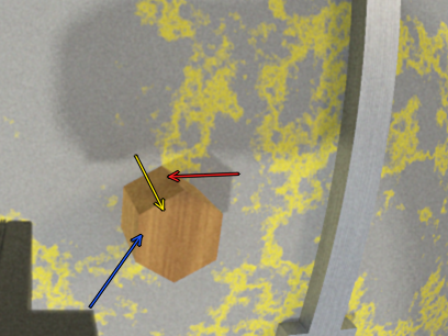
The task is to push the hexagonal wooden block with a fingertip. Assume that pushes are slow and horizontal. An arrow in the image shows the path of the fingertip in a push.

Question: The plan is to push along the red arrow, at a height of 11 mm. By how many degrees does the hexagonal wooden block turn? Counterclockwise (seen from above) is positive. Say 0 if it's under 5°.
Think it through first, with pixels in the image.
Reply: The push goes from (238, 173) to (169, 176).
In the image, it goes mostly left.
The center of mass is at (168, 221). Projected to the push's height, it's at (163, 215).
The push's line passes above the center of mass.
Pushing left, above the center of mass, turns it counterclockwise.
Answer: 34
